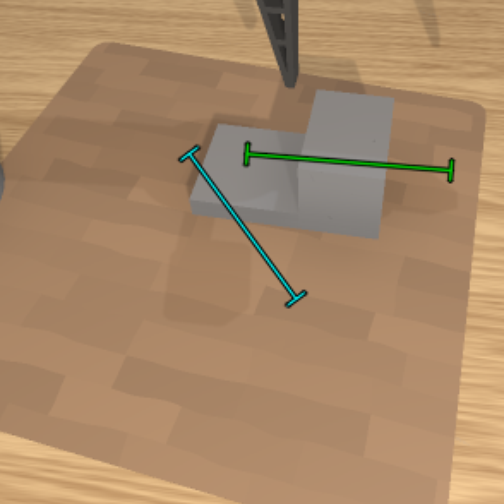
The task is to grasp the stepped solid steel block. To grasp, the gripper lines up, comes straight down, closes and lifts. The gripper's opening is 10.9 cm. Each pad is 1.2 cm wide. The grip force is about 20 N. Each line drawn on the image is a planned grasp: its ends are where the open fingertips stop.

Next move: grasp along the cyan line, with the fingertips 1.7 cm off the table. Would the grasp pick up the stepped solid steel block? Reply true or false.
false
